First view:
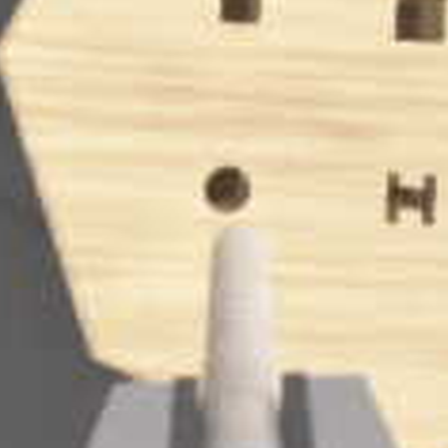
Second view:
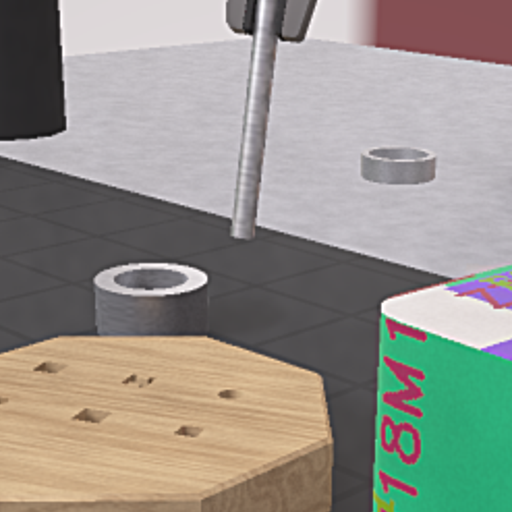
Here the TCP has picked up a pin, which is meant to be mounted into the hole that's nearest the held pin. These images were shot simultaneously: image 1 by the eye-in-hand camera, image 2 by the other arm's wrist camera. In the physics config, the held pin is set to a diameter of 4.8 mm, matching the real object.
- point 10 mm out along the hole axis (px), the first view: (235,198)
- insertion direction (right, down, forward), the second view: [-0.02, 0.89, 0.46]
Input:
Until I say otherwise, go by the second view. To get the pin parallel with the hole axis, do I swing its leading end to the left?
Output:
no
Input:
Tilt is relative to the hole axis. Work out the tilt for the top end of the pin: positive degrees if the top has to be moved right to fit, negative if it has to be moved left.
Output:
-7.2°
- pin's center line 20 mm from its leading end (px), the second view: (254,135)
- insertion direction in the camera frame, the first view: [-0.16, 0.11, 0.98]
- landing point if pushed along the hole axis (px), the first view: (209,210)
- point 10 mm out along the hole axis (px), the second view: (230,350)
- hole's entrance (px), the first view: (227,189)
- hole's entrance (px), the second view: (230,394)
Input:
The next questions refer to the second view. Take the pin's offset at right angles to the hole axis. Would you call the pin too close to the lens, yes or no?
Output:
No
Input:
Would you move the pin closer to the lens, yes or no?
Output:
Yes
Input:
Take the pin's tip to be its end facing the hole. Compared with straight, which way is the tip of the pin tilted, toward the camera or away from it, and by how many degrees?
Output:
Toward the camera, 4.9°
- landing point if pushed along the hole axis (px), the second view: (243,391)
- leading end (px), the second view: (242,236)
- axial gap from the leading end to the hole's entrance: 34 mm
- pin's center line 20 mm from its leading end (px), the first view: (239,322)
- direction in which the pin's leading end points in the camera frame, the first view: [-0.07, -0.01, 1.00]
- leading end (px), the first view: (237,251)
